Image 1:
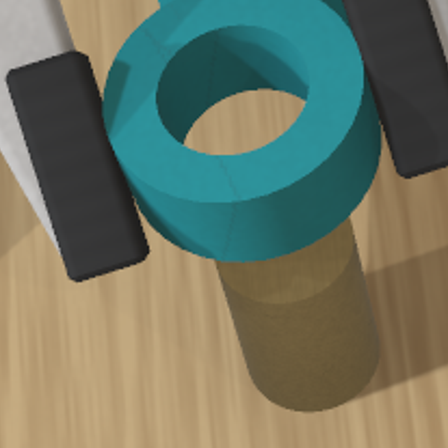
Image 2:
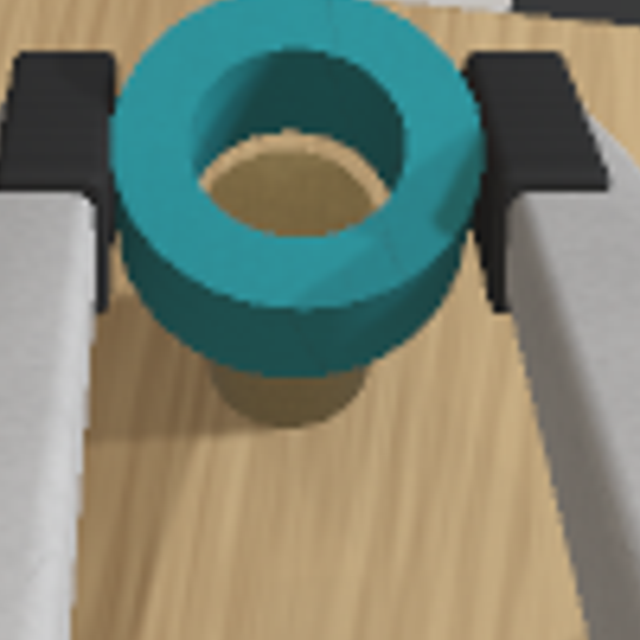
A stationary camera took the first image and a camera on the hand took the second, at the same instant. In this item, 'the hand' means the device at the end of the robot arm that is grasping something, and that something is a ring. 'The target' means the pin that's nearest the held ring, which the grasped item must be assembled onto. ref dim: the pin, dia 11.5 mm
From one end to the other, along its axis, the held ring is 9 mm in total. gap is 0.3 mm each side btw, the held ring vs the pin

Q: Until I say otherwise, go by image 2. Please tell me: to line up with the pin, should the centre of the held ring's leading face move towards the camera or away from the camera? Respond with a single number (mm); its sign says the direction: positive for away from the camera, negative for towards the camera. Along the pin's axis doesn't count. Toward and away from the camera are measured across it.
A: 4
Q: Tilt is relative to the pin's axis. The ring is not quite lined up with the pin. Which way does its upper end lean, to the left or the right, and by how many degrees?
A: To the right, 2°
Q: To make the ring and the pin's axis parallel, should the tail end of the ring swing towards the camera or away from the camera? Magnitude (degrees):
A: 0 deg
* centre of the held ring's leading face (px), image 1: (255, 152)
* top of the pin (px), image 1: (283, 242)
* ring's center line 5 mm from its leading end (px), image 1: (243, 119)
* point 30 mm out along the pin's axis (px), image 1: (225, 30)
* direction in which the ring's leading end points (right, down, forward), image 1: [0.16, 0.53, 0.84]
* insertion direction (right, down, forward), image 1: [0.11, 0.54, 0.83]
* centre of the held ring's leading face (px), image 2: (291, 221)
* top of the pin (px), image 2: (287, 229)
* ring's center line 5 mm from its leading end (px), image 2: (294, 179)
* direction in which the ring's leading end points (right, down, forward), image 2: [0.00, 0.53, 0.85]
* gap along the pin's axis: 8 mm
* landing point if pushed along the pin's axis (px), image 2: (291, 282)
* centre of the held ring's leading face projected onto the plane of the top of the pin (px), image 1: (269, 206)
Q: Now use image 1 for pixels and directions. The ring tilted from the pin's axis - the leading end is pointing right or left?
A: right
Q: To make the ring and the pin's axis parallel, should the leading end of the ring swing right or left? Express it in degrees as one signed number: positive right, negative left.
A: -2
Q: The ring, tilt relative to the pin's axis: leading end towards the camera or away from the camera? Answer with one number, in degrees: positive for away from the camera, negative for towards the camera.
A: 0
